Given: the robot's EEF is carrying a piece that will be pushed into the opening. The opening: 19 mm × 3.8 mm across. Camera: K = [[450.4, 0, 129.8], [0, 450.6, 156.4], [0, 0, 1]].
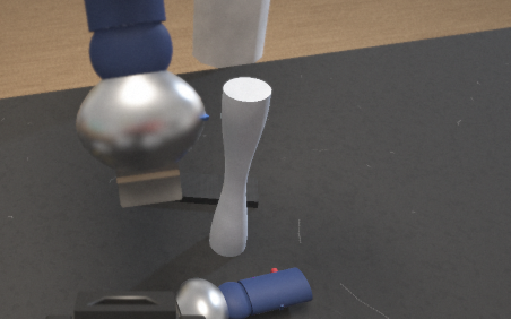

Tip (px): x=151, y=202
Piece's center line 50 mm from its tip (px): x=126, y=21
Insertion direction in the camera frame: [0.00, 0.98, 0.20]
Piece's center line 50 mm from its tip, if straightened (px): x=153, y=20
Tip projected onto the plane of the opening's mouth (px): x=150, y=281
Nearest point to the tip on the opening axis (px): x=125, y=214

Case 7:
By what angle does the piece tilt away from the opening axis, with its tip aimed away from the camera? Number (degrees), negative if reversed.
1

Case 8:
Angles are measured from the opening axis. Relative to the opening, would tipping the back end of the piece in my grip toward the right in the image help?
Yes

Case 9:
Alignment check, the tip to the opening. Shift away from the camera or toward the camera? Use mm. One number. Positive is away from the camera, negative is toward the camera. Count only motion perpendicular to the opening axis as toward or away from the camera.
-11.0

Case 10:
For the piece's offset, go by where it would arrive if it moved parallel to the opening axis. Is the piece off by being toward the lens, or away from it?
Away from the lens, 11.0 mm.
